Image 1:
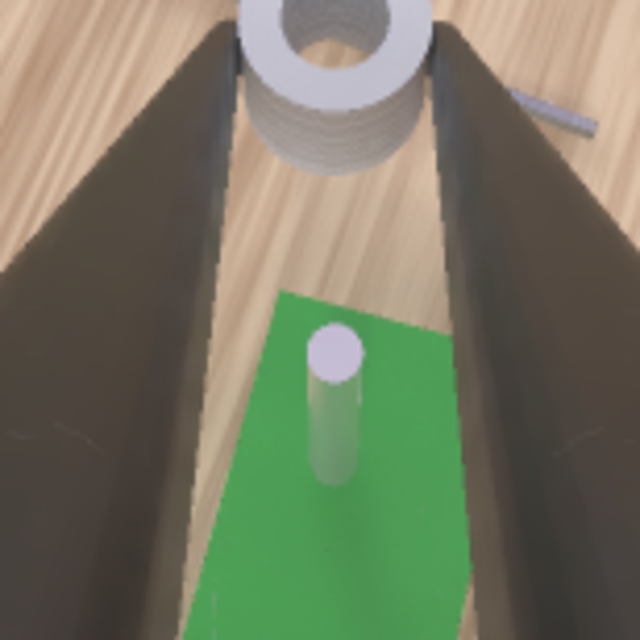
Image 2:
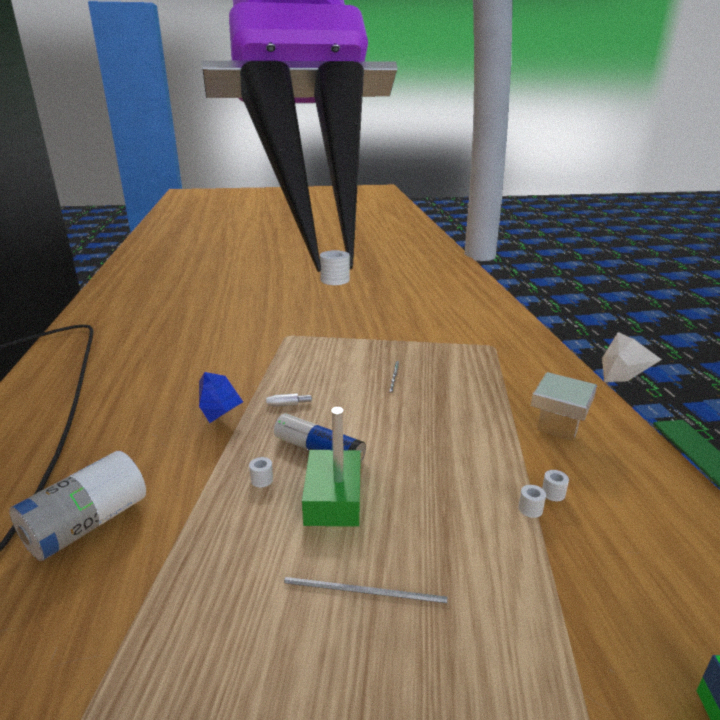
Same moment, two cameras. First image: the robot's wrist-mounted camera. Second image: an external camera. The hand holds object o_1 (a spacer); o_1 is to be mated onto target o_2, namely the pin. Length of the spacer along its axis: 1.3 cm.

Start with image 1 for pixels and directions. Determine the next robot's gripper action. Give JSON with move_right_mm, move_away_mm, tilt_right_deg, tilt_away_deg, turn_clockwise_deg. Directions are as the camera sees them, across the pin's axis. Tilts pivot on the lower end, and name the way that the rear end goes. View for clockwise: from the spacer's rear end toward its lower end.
{"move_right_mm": 0.1, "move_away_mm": 0.8, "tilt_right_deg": 0, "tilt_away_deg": 0, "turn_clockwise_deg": 0}
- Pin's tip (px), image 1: [334, 353]
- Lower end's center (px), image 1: [334, 88]
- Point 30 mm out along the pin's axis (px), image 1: [335, 264]
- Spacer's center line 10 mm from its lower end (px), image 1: [335, 34]
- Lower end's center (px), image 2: [335, 280]
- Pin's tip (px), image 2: [337, 410]
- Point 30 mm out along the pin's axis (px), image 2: [336, 362]
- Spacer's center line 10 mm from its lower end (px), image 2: [334, 260]
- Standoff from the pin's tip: 75.3 mm
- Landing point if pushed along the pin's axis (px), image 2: [337, 409]
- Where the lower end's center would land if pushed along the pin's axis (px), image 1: [333, 360]
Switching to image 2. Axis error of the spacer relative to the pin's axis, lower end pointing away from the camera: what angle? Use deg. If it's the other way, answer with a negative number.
0
